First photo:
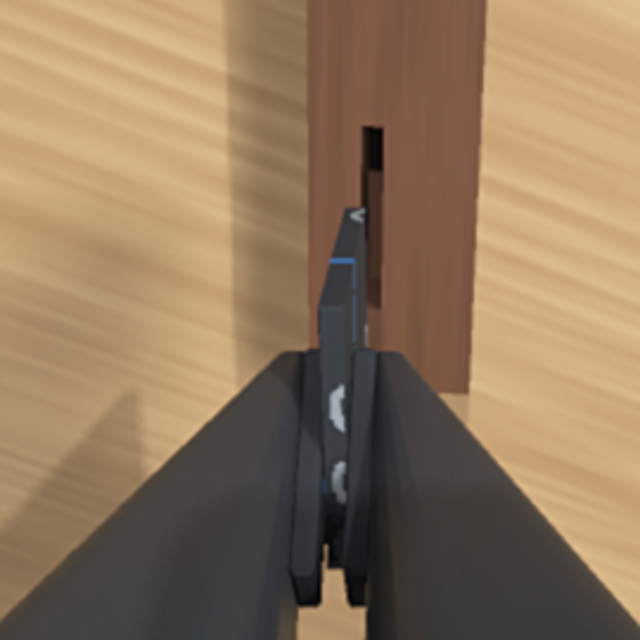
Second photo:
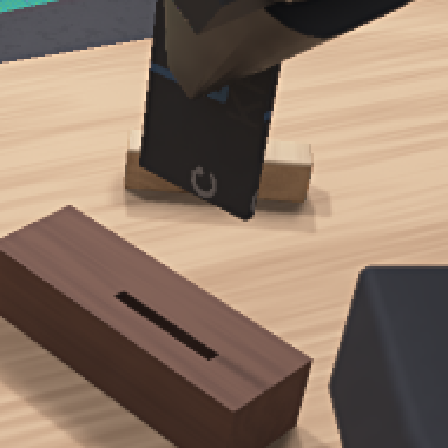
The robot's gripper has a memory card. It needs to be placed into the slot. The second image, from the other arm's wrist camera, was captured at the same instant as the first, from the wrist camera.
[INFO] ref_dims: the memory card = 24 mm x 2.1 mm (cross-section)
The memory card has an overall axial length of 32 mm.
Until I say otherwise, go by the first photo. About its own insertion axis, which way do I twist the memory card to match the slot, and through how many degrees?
Clockwise, through 2 degrees.
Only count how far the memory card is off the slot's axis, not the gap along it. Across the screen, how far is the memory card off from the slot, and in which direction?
1.2 mm to the right
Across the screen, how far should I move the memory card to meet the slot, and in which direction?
1.2 mm to the left
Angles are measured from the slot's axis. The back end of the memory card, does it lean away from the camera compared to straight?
No
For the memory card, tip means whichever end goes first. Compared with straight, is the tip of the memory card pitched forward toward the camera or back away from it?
The tip is pitched back away from the camera.
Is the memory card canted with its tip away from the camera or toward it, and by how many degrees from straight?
Tip away from the camera, 2°
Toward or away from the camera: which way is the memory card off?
Away from the camera
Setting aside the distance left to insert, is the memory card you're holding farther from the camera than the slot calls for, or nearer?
Farther
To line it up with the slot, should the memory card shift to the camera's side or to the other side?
the camera's side
